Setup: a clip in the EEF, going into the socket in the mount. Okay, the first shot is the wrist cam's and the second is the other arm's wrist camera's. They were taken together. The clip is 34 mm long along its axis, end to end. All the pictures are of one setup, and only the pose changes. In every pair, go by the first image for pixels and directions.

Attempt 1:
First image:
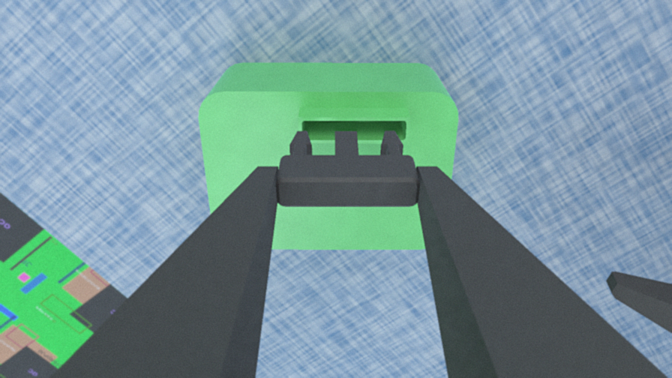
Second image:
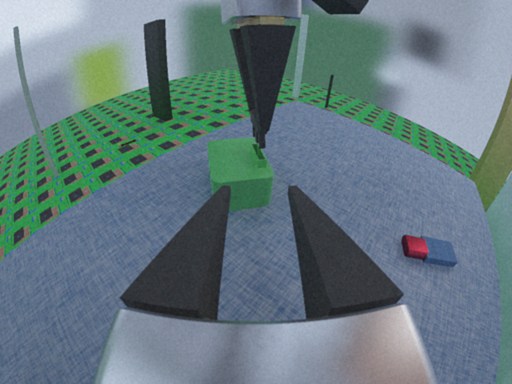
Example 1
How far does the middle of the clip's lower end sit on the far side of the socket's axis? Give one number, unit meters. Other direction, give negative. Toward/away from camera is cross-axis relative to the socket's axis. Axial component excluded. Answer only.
-0.0010

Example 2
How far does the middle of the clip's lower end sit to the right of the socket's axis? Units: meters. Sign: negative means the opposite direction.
-0.0030

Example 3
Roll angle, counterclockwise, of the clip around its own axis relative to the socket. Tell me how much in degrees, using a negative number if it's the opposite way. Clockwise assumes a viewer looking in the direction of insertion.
0.0
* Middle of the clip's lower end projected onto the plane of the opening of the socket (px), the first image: [345, 128]
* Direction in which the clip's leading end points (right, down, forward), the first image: [0.00, -0.53, 0.85]

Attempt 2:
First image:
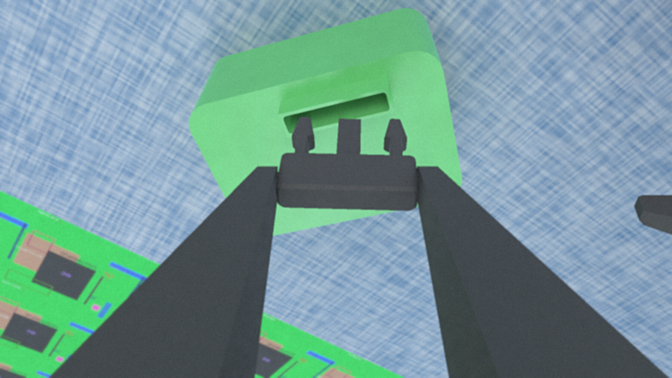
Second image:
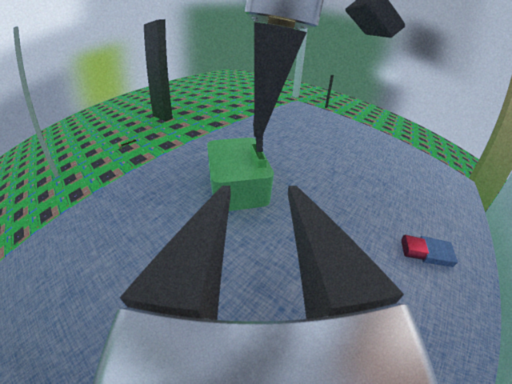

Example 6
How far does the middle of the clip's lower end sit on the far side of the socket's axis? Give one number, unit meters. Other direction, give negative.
-0.0017

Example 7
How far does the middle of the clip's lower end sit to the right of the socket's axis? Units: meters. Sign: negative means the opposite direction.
0.0048

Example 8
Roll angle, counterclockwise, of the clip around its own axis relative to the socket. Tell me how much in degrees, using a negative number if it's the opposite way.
-15.5

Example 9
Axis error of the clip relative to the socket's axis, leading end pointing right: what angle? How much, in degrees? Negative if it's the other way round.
1.4
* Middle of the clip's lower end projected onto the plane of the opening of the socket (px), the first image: [349, 109]
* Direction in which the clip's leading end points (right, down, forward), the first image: [0.05, -0.71, 0.71]

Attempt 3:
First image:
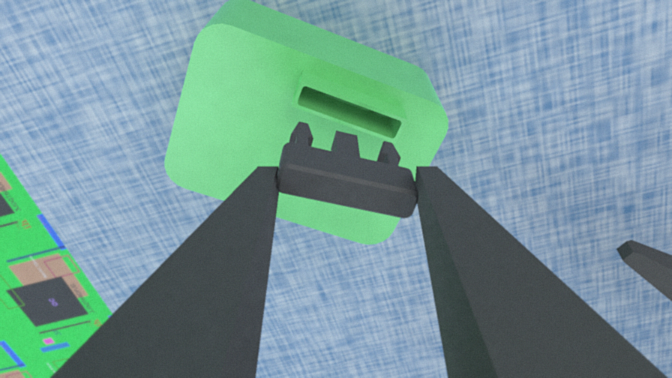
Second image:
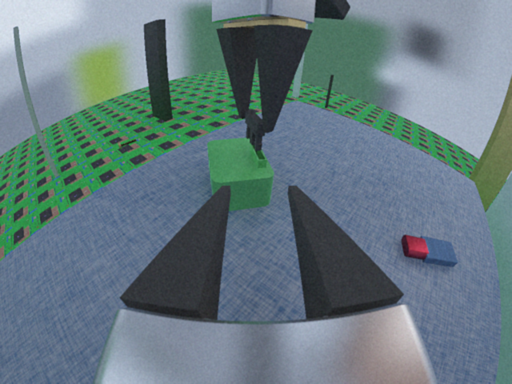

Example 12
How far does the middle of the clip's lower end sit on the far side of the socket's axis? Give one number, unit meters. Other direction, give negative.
0.0056

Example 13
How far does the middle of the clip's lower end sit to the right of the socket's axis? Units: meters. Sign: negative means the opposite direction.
-0.0027

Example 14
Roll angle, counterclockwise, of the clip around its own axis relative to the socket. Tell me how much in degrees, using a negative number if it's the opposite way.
6.6

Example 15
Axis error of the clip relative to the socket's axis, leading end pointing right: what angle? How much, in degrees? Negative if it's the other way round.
-0.9
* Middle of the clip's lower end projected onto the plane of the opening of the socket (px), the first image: [343, 128]
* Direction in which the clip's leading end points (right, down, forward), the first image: [-0.02, -0.52, 0.86]

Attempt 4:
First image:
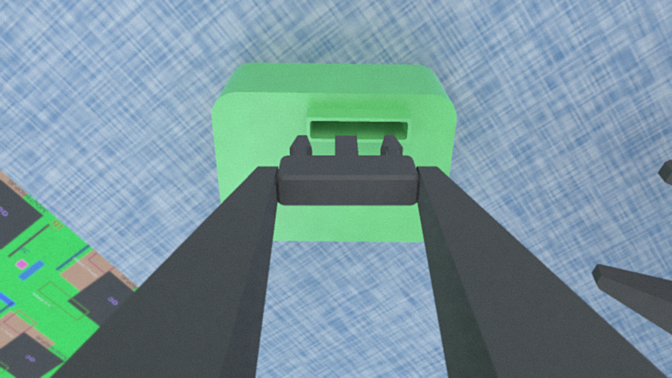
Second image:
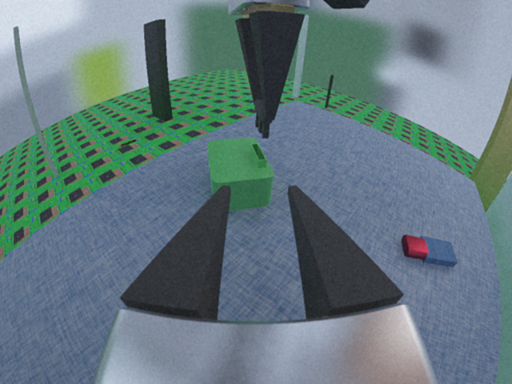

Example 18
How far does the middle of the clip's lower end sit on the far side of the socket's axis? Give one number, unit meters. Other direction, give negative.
-0.0045

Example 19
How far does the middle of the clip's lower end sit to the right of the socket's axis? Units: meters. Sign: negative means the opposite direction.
-0.0050

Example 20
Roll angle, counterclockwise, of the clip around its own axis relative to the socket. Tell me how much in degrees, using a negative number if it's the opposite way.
0.8

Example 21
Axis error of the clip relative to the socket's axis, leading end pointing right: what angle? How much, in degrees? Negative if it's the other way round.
0.0
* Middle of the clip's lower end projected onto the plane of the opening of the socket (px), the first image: [344, 120]
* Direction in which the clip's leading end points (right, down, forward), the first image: [0.00, -0.48, 0.88]

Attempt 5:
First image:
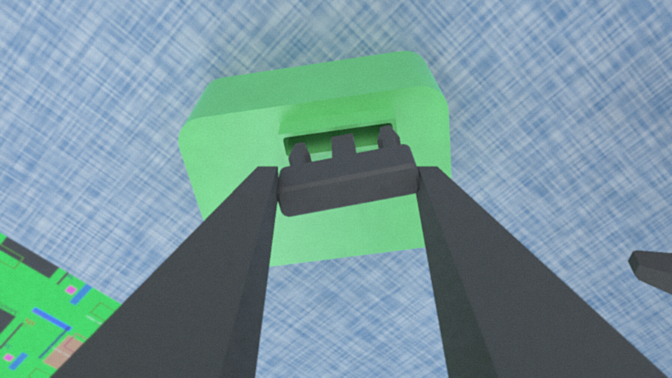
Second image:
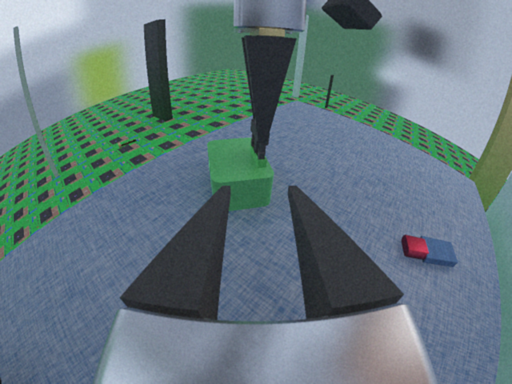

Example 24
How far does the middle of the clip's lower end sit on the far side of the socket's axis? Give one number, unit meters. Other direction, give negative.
0.0013

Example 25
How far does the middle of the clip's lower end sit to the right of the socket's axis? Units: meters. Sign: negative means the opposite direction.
0.0017

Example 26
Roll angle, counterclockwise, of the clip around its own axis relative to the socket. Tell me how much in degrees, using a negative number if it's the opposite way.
3.0

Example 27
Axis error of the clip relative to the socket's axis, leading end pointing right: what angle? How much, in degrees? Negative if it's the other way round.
-0.8
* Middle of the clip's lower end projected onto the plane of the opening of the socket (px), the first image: [343, 143]
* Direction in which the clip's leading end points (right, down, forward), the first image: [-0.02, -0.48, 0.88]

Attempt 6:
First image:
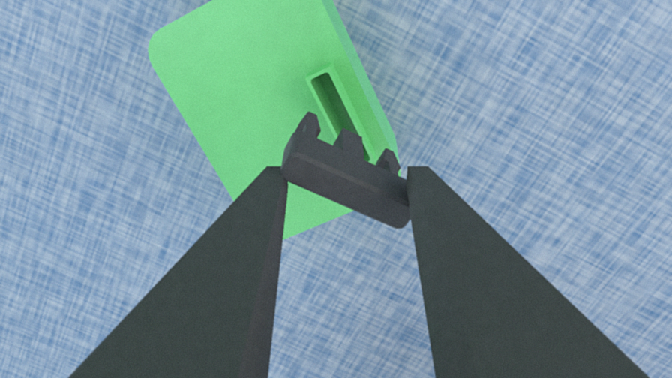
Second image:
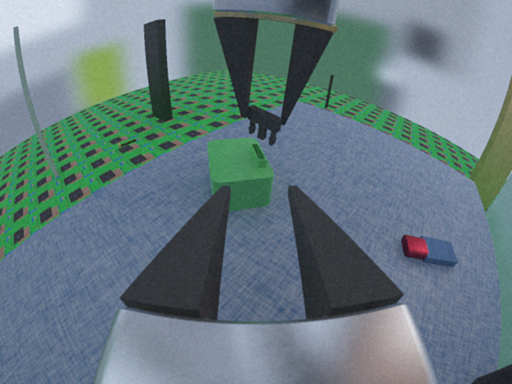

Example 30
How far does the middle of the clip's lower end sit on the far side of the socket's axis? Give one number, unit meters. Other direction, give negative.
0.0008

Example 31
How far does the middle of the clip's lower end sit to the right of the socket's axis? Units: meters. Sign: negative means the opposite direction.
0.0032

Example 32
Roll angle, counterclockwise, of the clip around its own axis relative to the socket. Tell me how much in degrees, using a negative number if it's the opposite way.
36.1

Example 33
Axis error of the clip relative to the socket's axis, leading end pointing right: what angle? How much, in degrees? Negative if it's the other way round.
-4.7
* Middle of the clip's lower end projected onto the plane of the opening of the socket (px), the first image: [349, 124]
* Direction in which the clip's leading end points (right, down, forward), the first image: [0.00, -0.53, 0.85]
